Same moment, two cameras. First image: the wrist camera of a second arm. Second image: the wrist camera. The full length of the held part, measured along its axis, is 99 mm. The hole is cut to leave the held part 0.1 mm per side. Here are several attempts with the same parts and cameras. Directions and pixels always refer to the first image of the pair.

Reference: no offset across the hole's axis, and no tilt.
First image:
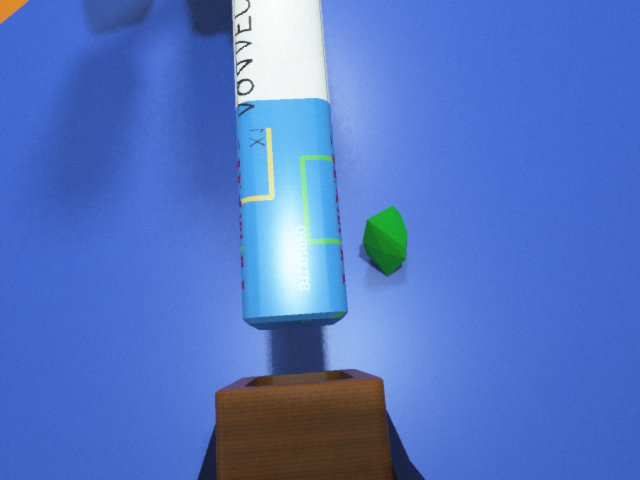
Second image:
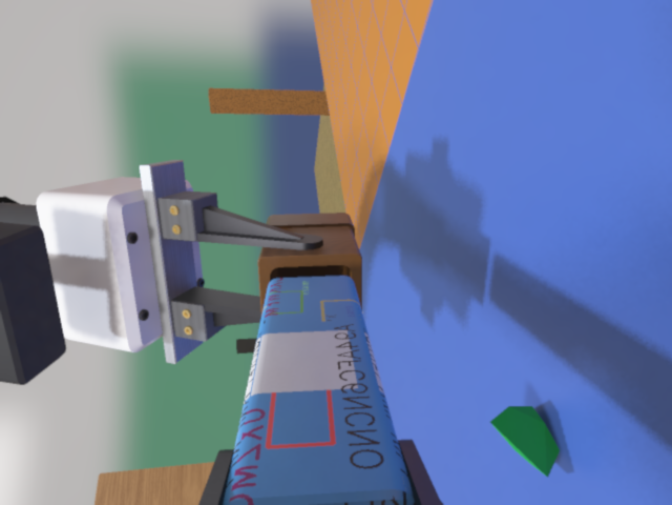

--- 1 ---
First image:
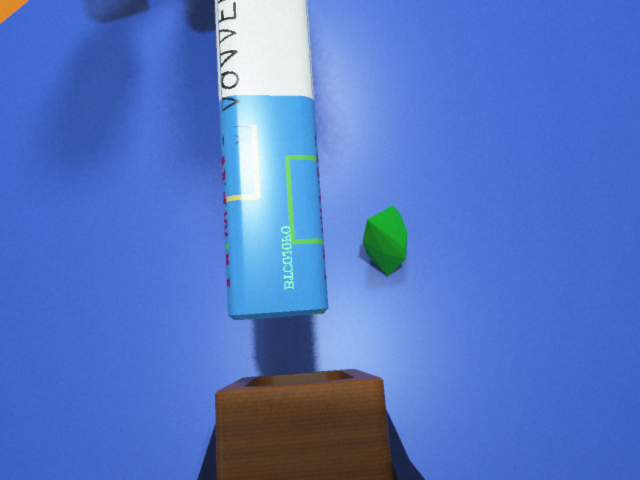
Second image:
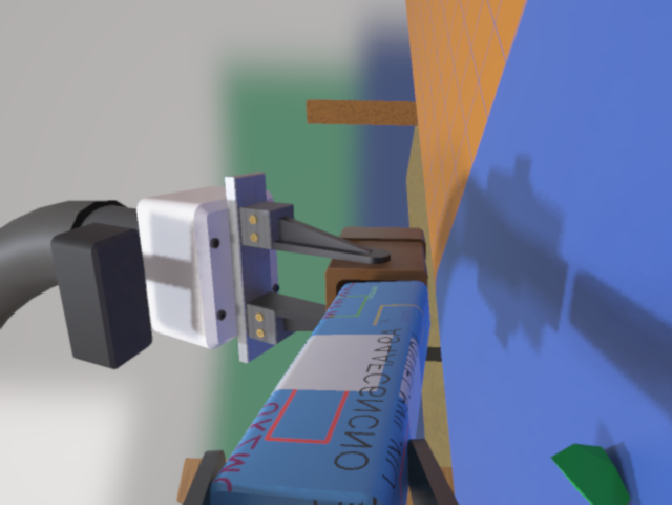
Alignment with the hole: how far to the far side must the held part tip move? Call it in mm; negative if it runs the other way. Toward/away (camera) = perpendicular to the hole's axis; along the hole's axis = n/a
-4.3
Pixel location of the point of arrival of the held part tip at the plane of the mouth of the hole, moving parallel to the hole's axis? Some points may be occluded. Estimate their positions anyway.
(278, 378)
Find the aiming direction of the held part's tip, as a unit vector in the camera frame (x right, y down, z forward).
[0.07, 0.99, -0.12]
